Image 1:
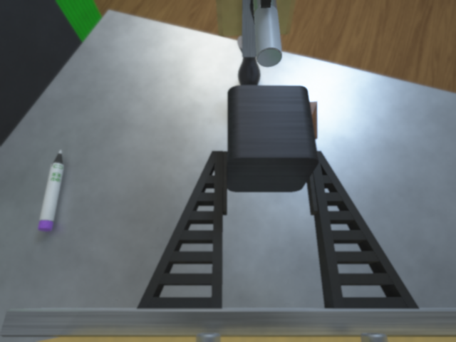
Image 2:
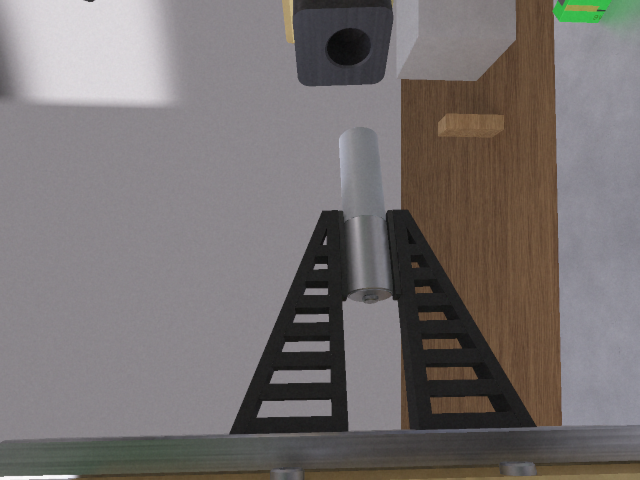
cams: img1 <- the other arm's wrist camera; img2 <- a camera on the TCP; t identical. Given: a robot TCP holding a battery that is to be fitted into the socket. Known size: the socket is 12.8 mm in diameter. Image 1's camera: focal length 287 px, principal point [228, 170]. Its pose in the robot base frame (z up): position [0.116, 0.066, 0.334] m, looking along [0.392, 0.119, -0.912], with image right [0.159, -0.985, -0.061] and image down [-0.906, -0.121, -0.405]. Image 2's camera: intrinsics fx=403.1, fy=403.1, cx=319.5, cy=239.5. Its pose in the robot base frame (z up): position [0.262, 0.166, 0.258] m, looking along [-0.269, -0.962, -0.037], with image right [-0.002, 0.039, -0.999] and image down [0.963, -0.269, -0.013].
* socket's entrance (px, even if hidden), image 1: [262, 114]
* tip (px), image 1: [269, 58]
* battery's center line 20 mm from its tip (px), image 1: [266, 24]
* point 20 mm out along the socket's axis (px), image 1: [259, 72]
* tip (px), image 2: [358, 138]
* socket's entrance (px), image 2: [349, 49]
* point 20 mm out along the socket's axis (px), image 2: [352, 101]
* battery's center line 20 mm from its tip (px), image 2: [363, 203]
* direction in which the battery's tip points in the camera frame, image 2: [-0.02, -0.91, 0.42]
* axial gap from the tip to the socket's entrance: 28.9 mm
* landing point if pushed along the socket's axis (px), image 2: [352, 61]
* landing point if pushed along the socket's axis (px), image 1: [274, 116]

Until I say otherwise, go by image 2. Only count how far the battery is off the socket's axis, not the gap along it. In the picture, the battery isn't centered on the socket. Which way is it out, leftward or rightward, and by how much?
Rightward, 0.7 mm

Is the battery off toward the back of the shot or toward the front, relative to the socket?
Toward the back

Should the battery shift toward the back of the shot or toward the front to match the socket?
Toward the front

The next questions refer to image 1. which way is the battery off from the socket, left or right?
right

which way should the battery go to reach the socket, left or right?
left
